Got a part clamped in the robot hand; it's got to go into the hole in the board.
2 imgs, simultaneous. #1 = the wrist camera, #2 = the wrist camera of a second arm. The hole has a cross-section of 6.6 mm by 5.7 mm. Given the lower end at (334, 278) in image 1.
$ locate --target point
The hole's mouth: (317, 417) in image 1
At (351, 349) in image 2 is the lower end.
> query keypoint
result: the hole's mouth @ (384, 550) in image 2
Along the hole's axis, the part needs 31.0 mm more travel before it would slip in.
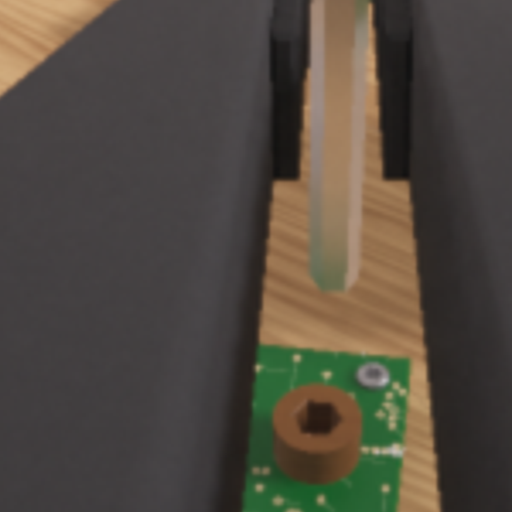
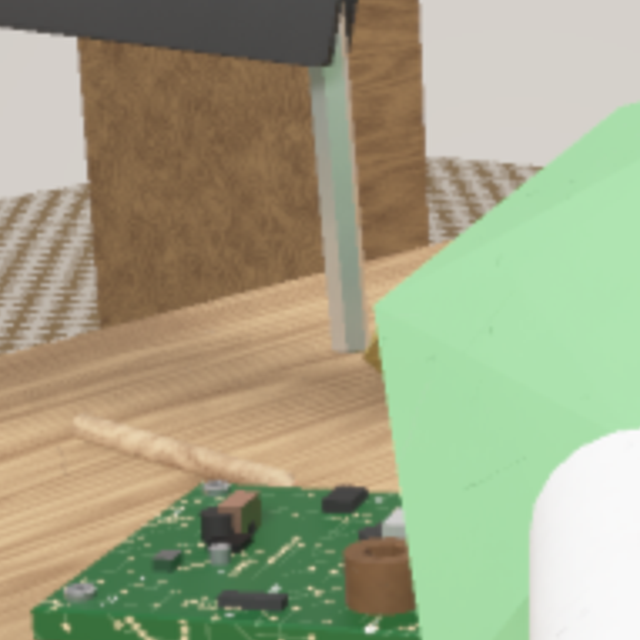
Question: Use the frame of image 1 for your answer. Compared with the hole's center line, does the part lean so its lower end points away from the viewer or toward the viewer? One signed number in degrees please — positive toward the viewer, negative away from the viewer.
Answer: -2
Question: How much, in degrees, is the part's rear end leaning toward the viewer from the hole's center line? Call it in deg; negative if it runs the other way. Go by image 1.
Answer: 2
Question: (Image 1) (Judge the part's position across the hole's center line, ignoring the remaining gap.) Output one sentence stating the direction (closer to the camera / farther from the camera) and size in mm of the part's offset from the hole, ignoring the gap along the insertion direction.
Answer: The part is 3 mm closer to the camera.
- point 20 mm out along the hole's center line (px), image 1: (318, 321)
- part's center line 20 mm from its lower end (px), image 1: (336, 151)
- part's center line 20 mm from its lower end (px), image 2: (340, 212)
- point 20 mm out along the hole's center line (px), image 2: (377, 420)
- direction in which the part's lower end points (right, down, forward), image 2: [0.06, 0.97, 0.22]
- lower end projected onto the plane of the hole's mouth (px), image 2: (361, 553)
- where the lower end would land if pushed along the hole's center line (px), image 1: (330, 434)
